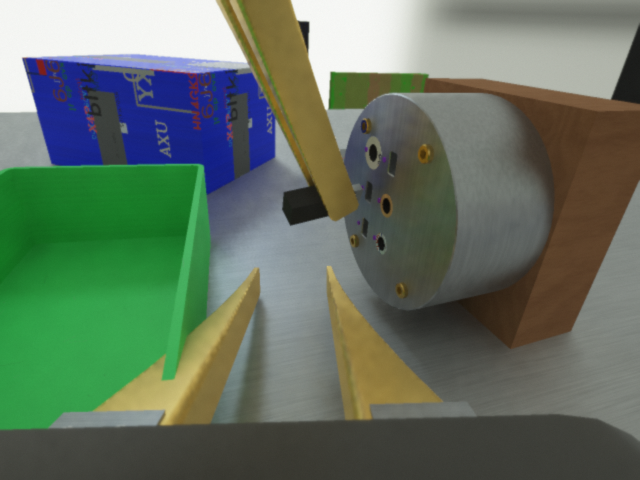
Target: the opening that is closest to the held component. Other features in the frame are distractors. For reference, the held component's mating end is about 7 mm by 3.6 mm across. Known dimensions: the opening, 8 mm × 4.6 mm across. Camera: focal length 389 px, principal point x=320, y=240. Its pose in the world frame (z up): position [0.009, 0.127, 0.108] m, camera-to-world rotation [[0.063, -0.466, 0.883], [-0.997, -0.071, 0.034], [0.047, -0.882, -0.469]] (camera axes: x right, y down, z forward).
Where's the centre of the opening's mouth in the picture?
x=368, y=192

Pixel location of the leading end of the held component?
x=359, y=192

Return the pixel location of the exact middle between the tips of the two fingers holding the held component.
x=339, y=208

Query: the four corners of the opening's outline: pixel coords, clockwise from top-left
x=367, y=181, x=372, y=185, x=370, y=203, x=365, y=199

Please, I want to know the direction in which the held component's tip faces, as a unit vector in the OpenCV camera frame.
[0.91, -0.25, 0.34]

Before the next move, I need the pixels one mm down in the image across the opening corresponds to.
2.4

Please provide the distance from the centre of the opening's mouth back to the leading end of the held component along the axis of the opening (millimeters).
2.3 mm

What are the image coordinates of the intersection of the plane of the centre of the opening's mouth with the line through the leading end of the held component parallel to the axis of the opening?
x=364, y=191

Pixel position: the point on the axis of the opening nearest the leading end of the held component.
x=363, y=192

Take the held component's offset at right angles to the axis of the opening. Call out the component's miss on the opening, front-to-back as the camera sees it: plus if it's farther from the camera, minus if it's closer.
+3.6 mm

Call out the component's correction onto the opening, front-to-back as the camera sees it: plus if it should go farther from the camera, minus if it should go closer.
-3.6 mm

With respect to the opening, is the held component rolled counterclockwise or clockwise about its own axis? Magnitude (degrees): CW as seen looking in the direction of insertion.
Hard to tell from this view: somewhere between 47 degrees clockwise and 19 degrees clockwise. A closer look or another angle would help.

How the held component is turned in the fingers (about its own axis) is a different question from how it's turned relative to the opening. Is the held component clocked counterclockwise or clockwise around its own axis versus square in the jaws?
Clockwise

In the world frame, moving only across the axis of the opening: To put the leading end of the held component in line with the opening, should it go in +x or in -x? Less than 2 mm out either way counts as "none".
-x

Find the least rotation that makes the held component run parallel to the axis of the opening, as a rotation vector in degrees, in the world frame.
[5, 2, -4]

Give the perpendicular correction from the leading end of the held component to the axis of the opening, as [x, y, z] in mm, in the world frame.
[-3.2, -1.5, 1.0]

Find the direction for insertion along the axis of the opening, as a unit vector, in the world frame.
[0.42, -0.91, 0.00]
